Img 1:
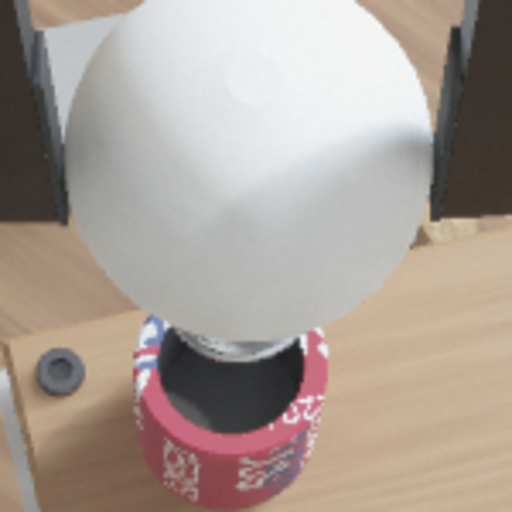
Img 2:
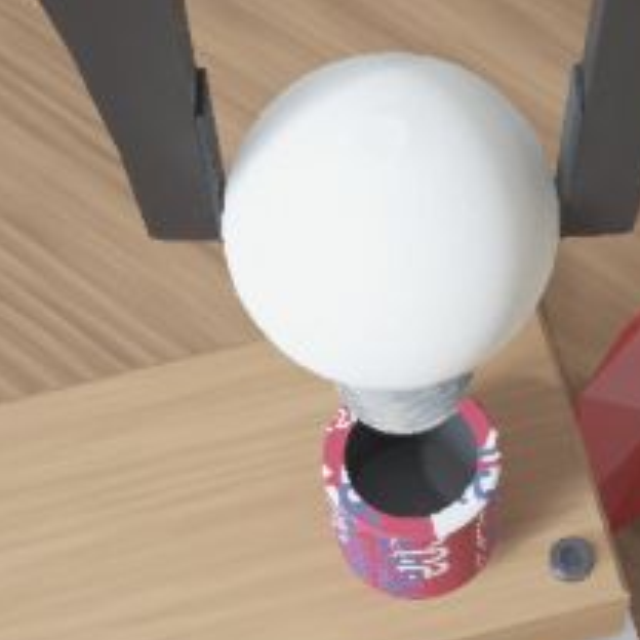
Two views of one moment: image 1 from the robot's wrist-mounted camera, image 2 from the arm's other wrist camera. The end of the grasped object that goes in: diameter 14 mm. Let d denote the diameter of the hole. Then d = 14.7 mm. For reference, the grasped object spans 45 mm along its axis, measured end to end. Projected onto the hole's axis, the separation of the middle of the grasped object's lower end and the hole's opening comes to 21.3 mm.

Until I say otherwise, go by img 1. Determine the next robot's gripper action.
It's lined up and straight, so push it straight in.
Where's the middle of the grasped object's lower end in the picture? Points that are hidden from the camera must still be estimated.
(236, 292)
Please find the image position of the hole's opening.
(231, 364)
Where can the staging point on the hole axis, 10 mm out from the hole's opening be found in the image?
(234, 331)
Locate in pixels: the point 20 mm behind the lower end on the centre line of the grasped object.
(243, 210)
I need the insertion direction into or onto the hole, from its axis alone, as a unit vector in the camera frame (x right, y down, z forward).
[-0.02, 0.28, 0.96]
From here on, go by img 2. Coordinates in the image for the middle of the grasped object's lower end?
(404, 372)
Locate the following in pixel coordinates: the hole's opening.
(411, 455)
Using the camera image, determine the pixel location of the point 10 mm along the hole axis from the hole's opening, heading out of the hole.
(407, 419)
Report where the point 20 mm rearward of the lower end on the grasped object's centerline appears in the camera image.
(396, 281)
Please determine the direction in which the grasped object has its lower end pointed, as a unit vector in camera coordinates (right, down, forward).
[0.06, 0.38, 0.92]
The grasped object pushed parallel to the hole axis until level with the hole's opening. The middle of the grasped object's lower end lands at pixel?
(411, 453)
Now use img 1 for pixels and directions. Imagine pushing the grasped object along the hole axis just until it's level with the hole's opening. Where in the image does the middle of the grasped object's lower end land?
(230, 366)
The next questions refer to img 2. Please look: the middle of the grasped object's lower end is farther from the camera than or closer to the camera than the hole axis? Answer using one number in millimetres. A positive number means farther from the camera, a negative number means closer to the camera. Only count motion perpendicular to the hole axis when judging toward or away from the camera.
0.2
